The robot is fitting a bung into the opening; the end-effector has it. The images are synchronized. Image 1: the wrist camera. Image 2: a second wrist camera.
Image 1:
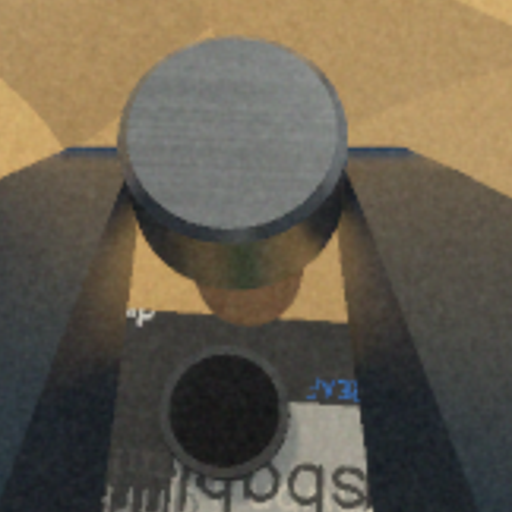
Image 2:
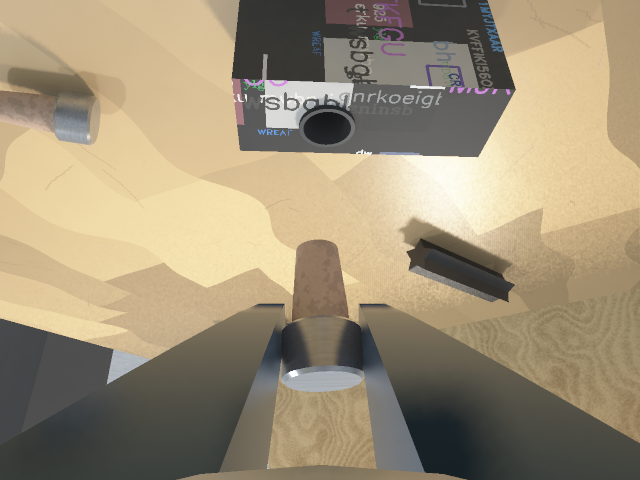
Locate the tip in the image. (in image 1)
[248, 274]

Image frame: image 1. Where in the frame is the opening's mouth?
[224, 409]

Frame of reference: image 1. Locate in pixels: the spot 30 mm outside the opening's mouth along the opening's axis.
[216, 336]

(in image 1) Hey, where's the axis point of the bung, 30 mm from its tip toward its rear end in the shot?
[235, 164]

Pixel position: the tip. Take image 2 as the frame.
[317, 250]

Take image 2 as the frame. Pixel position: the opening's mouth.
[327, 129]

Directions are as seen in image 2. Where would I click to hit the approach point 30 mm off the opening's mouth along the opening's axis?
[330, 205]

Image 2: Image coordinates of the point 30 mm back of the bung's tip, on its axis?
[322, 352]

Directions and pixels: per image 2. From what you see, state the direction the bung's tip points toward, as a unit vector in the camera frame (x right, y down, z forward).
[-0.05, -0.85, 0.53]

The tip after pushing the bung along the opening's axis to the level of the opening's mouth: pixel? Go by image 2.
[314, 134]

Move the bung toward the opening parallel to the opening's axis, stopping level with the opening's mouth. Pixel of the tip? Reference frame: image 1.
[254, 390]

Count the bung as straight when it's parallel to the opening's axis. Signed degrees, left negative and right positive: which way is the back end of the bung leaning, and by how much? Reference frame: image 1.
-2°

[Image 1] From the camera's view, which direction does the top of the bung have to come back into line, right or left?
Right

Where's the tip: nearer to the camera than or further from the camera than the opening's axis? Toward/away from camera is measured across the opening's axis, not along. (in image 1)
Further

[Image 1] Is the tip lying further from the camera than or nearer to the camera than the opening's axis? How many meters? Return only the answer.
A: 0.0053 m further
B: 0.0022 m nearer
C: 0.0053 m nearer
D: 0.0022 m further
D

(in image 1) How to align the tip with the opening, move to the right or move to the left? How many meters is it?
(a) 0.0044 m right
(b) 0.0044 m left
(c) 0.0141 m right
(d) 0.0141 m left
b

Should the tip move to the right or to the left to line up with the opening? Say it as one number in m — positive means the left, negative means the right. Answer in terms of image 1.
0.0044

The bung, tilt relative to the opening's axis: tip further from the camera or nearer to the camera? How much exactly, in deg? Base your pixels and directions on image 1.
Further, 2°

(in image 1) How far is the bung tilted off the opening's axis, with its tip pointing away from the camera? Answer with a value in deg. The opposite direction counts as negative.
2

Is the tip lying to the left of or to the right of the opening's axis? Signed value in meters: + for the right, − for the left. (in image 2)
-0.0042

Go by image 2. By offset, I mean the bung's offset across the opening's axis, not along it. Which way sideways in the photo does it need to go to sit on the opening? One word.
right

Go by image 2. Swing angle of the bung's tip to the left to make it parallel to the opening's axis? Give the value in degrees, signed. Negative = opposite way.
-1

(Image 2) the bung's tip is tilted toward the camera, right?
no
